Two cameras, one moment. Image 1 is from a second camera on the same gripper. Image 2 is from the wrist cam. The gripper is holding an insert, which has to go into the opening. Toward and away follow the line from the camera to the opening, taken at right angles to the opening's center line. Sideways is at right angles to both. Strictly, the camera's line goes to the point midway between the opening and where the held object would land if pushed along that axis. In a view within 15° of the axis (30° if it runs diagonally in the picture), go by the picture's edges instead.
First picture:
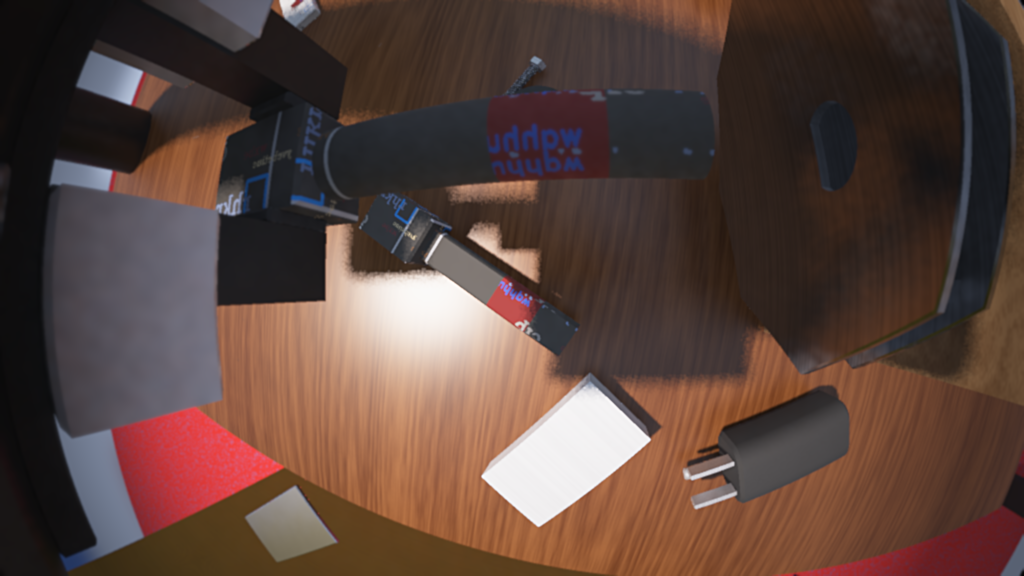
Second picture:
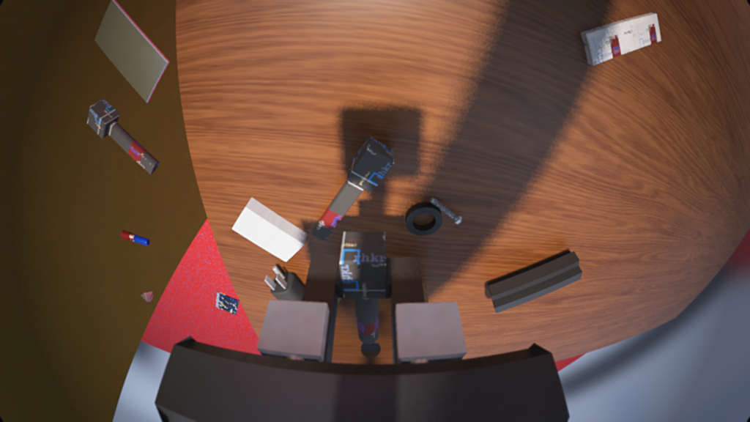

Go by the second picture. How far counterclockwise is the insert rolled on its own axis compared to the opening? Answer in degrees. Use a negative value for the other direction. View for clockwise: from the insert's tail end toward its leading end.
0
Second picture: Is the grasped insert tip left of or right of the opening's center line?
left
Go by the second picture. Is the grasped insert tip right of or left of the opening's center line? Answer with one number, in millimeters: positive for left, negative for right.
0.9
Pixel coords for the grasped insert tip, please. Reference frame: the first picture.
[700, 135]
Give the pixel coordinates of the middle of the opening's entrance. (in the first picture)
[830, 145]
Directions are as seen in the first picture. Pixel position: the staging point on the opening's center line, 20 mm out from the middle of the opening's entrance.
[724, 132]
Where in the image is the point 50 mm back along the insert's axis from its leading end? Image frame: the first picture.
[378, 156]
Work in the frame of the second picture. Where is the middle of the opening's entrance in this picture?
[370, 348]
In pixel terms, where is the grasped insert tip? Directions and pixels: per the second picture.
[368, 335]
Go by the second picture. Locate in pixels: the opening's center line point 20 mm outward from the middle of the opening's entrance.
[370, 338]
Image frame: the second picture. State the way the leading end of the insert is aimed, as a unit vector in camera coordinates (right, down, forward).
[0.01, 0.78, 0.62]
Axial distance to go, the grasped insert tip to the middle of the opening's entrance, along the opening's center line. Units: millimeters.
24.1 mm
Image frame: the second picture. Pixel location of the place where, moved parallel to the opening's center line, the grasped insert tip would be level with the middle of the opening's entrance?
[369, 348]
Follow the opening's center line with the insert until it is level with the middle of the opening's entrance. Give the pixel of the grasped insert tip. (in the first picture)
[831, 150]
